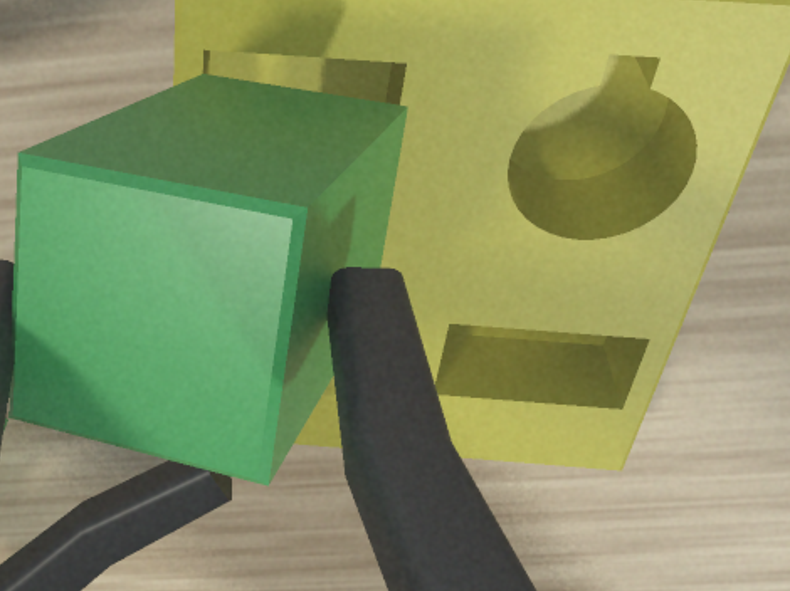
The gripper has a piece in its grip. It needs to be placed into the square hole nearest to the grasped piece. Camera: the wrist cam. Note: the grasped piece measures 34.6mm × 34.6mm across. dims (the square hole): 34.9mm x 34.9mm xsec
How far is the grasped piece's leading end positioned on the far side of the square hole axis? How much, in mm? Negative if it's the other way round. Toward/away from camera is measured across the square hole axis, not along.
-0.8
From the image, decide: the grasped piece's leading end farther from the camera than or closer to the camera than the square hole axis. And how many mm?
Closer, 0.8 mm
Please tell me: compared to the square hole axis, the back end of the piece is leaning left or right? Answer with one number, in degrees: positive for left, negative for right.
14
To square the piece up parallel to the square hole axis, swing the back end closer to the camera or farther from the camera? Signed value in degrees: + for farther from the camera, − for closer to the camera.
19
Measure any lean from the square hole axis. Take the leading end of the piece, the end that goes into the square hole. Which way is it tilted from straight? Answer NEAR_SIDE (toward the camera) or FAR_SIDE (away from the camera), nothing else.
FAR_SIDE
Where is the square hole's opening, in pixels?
(295, 144)
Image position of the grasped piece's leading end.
(291, 190)
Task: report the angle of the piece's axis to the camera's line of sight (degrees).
20°
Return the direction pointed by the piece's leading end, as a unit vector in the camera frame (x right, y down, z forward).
[0.33, -0.34, 0.88]
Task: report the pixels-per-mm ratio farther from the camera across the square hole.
4.8
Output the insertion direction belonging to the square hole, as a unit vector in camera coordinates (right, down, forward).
[0.08, -0.64, 0.76]
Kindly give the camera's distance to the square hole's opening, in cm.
20.6 cm
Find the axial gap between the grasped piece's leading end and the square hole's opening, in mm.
16.4 mm
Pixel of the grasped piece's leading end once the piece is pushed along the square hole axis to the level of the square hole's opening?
(292, 140)
